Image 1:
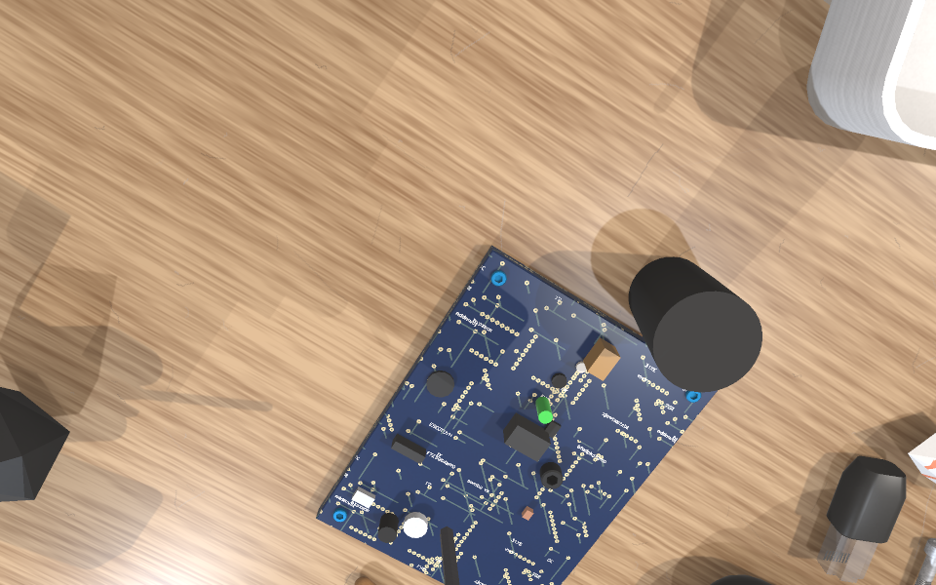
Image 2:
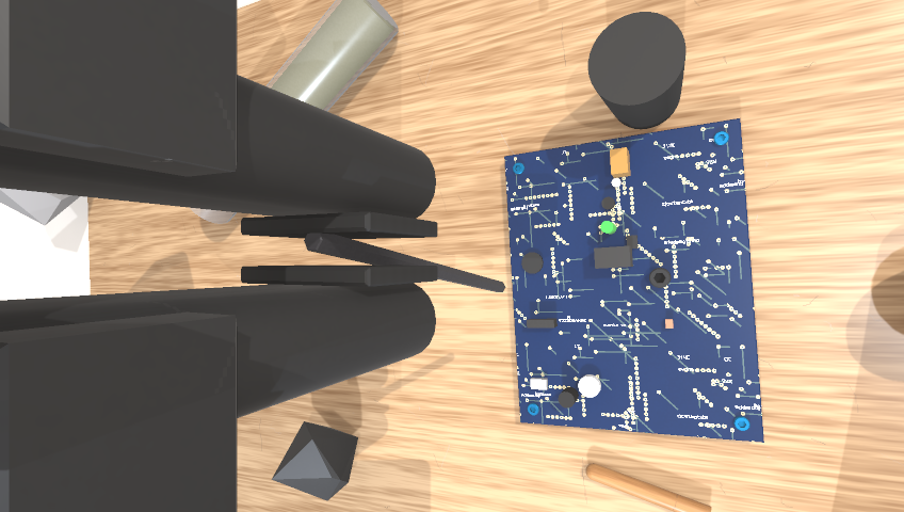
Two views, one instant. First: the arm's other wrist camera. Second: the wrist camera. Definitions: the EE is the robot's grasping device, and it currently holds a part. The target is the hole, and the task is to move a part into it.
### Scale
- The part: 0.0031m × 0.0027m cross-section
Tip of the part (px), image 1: (446, 532)
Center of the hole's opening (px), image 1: (552, 480)
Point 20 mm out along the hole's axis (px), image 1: (561, 523)
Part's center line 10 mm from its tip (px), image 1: (449, 558)
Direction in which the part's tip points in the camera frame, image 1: [-0.08, -0.21, 0.97]
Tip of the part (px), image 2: (500, 287)
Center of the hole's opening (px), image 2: (659, 278)
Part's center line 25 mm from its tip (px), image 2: (459, 277)
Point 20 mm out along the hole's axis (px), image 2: (655, 280)
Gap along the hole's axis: 50.0 mm
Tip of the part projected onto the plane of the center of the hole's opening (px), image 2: (550, 279)
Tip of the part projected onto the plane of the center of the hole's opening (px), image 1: (449, 420)
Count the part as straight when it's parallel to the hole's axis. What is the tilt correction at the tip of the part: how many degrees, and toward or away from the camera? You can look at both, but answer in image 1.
6° toward the camera
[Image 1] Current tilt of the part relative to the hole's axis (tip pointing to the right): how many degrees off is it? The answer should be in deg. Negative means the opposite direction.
-5
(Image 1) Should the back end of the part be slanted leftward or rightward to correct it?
It should be slanted leftward.
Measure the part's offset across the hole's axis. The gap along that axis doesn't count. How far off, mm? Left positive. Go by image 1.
27.0 mm
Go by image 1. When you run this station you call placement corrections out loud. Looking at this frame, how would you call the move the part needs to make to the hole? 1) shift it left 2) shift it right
2
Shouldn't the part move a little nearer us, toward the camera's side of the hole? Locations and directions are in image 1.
No
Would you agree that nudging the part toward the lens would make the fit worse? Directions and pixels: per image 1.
Yes
